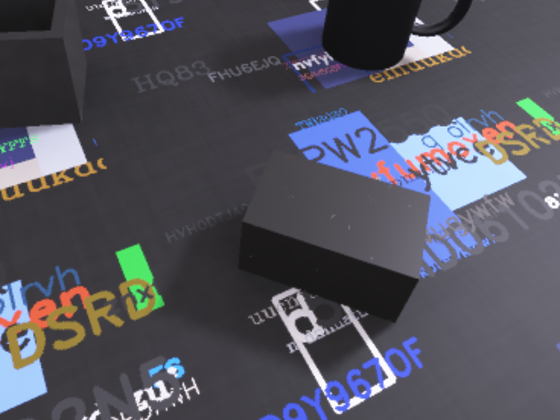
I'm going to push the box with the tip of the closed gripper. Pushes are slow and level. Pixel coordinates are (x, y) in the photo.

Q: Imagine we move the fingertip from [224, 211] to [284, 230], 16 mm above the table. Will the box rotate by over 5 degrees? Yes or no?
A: No
